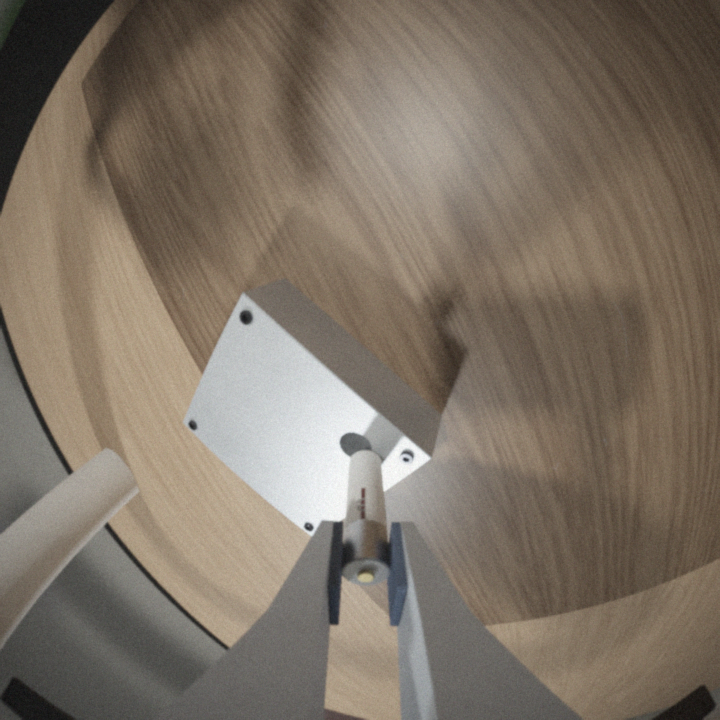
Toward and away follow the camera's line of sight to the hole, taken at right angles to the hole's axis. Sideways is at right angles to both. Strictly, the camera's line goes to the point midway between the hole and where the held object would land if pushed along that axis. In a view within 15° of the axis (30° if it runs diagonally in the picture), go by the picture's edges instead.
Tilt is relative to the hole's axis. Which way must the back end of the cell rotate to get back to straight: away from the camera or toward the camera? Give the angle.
Away from the camera, 13°

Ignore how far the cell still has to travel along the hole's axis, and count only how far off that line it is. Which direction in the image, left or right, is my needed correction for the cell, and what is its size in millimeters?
Left, 5.4 mm

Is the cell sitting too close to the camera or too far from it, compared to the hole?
Too far

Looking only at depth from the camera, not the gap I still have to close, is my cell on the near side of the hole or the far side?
It's on the far side.

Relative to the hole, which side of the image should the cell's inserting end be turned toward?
Right

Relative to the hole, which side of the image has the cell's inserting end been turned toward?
Left
